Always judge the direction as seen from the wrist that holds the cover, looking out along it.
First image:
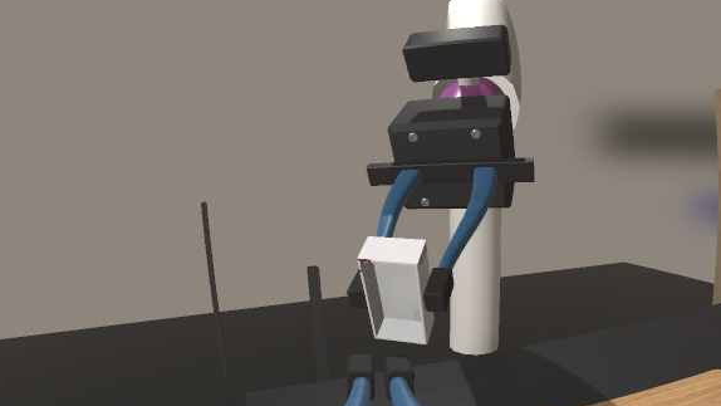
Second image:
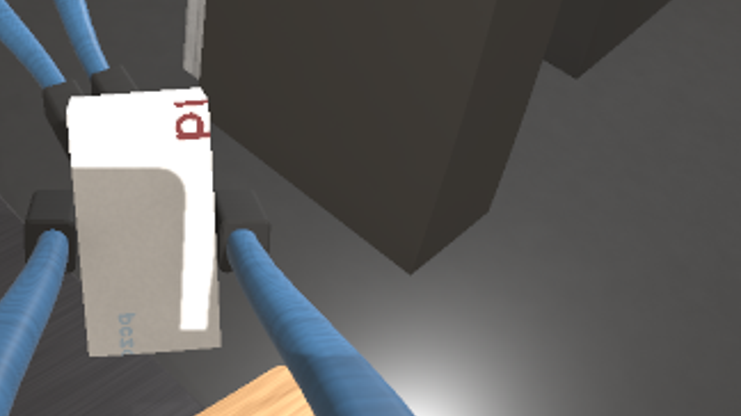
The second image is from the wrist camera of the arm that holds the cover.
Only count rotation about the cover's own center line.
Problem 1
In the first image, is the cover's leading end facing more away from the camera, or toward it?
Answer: Toward
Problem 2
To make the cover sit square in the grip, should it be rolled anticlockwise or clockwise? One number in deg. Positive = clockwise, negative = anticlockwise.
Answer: +4
